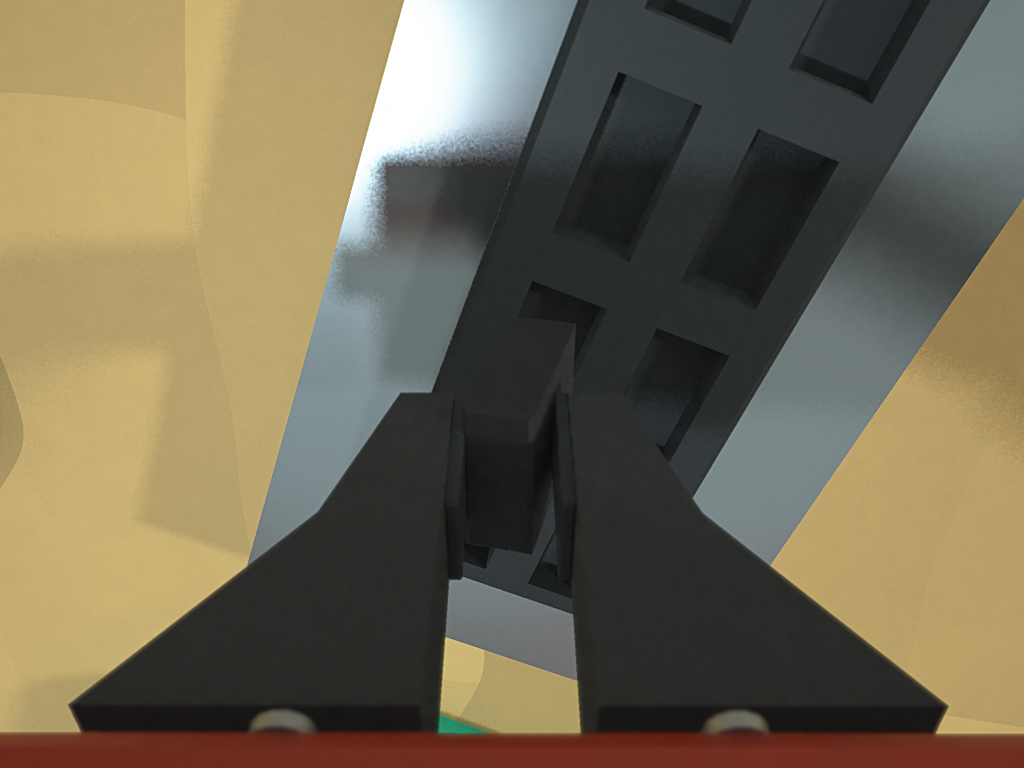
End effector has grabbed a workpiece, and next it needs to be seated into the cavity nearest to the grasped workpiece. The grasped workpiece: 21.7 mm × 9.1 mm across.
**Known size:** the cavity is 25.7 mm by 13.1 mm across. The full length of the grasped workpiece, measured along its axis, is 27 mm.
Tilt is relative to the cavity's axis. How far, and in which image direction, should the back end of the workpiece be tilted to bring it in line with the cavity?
9.2° to the right
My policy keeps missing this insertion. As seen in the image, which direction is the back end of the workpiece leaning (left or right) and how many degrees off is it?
Left, 9.2 degrees
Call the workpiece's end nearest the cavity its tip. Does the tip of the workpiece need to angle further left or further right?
Further left
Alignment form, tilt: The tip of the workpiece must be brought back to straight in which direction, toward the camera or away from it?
The tip must be brought back 1.6° away from the camera.
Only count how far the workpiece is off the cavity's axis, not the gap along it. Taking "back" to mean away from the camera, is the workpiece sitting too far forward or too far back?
too far forward
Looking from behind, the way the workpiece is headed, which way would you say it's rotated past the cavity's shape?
Counterclockwise.
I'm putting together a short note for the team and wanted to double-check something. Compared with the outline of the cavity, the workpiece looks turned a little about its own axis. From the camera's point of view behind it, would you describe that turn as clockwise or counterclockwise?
Counterclockwise
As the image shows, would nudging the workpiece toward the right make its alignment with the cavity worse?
Yes
